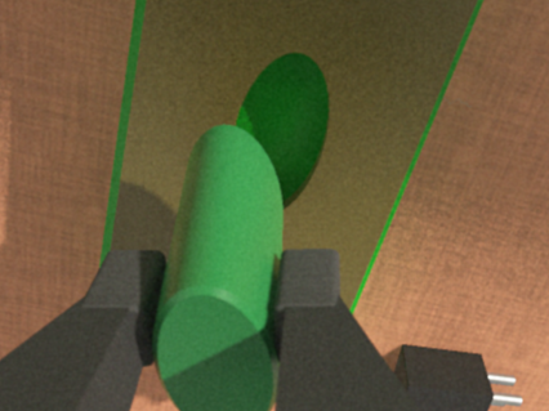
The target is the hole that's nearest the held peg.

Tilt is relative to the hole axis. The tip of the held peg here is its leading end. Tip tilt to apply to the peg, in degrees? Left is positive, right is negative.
-4°
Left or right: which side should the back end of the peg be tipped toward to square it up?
Left
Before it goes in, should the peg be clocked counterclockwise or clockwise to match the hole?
clockwise
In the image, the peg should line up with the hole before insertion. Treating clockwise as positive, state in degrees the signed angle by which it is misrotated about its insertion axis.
-18°
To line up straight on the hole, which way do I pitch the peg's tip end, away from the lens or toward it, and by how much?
Away from the lens, 10°
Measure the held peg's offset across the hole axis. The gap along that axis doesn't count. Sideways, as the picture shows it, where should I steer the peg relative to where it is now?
Further right
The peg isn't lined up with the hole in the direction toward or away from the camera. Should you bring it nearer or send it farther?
Nearer
